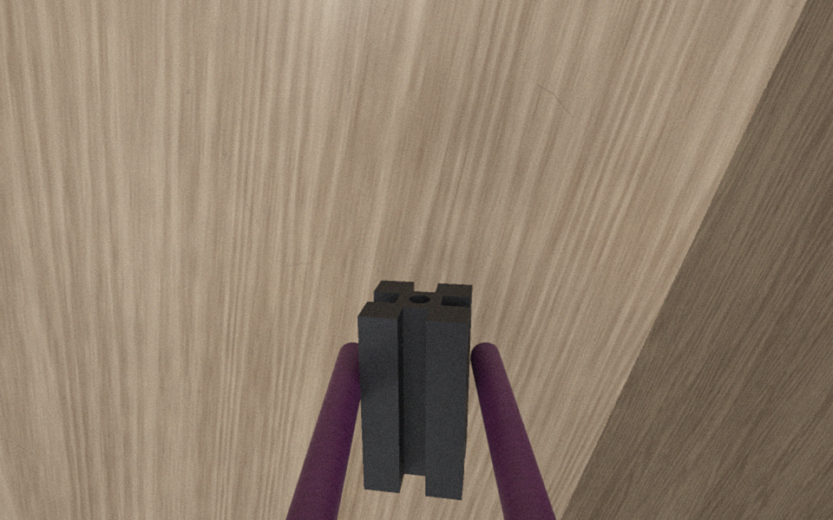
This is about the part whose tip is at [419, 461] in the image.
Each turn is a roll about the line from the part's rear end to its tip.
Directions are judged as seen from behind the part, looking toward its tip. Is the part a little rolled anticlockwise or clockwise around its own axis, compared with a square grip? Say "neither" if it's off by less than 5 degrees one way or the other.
clockwise
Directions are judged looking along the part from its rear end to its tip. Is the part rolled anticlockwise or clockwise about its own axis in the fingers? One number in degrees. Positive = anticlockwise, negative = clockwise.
-9
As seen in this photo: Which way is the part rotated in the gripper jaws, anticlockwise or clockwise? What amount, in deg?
9 degrees clockwise
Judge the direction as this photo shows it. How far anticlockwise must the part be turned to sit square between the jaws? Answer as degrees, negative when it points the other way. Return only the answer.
9
